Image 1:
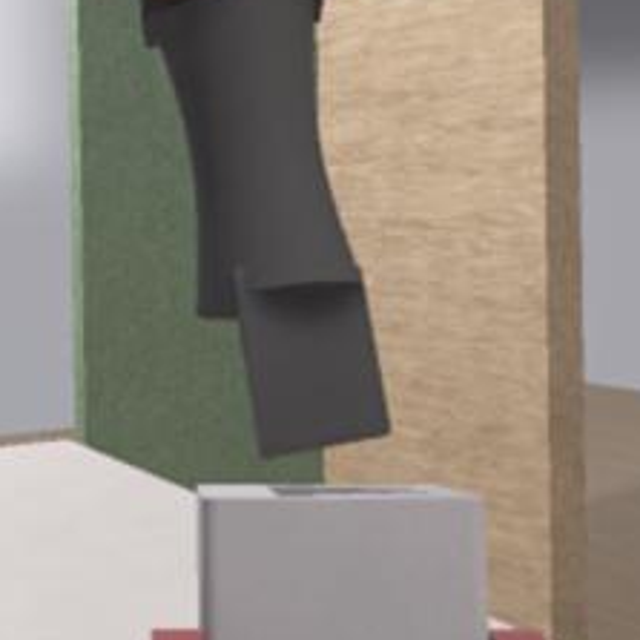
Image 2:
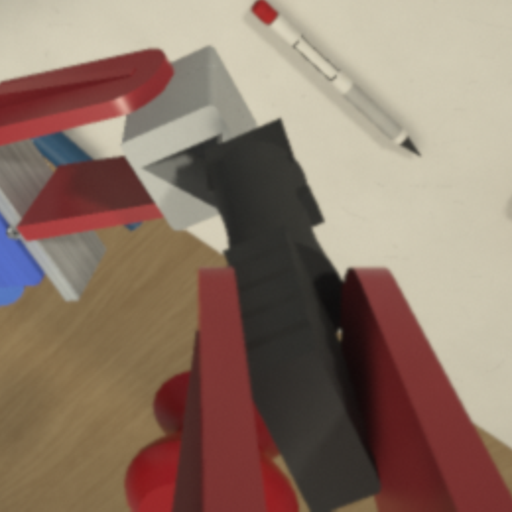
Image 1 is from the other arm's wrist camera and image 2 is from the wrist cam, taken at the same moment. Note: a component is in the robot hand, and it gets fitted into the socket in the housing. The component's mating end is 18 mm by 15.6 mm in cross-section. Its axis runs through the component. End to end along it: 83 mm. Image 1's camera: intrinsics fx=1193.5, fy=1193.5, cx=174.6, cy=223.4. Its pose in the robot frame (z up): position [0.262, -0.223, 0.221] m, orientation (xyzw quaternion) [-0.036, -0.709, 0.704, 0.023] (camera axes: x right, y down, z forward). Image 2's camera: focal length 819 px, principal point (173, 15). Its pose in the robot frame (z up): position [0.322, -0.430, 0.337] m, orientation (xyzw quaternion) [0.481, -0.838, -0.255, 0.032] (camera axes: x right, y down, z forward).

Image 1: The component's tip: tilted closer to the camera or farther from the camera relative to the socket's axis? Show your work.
If it were straight, the component would be seen about 89° from end-on
It's seen about 94° from end-on
Its rear end leans 94 - 89 = 5° farther from the camera, so its tip points closer to the camera
Answer: Closer

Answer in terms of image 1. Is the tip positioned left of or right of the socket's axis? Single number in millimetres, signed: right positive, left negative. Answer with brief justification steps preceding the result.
Tip at (304, 448), socket at (328, 490)
Gap along the axis ≈ 4.0 mm
Pushed straight in, it lands at (305, 483)
Its miss has a component of 23.0 px left
Scale that way ≈ 9.12 px/mm
Offset = 23.0 / 9.12 = 2.5 mm
Answer: -2.5

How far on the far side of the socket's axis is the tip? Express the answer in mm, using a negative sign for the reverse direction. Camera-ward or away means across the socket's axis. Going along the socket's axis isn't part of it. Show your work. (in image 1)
Image 1: tip at (304, 448), socket at (328, 490)
Image 2: tip at (251, 153), socket at (193, 170)
Let g be the gap along the axis, d the offset away from image 1's camera, and s the offset to the right in image 1
s ≈ -2.5 mm
In image 1 it looks 4.8 mm out along the axis: 1.0 g + 0.05 d = 4.8
In image 2 it looks 12.6 mm across the axis (right is positive): 0.93 d + 0.37 s = 12.6
Solving: g = 4.1 mm, d = 14.5 mm
Answer: 14.5

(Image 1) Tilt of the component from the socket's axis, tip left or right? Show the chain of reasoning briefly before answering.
Tip at (304, 448)
50 mm back along its center line: (239, 56)
If it were straight, that would be at (297, 38)
The difference has a component of 59.4 px left
At about 7.96 px/mm, that's 59.4 / 7.96 = 7.5 mm
Its rear end leans asin(7.5 / 50) = 9° that way, so its tip points right
Answer: Right
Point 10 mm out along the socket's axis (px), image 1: (326, 394)
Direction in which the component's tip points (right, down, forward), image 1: [0.14, 0.95, -0.27]
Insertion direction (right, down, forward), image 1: [0.00, 0.99, -0.16]
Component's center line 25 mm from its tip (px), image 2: (263, 207)
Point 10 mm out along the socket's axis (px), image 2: (193, 197)
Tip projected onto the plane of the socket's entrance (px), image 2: (250, 142)

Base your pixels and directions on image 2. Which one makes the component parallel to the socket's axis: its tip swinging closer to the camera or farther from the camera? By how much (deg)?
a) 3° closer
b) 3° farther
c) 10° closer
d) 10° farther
c

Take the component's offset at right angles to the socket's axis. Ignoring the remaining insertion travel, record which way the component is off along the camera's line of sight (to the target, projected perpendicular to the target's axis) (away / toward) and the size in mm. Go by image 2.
Toward, 6.9 mm

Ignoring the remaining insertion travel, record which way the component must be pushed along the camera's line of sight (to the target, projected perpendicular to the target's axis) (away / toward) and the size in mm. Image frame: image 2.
Away, 6.9 mm
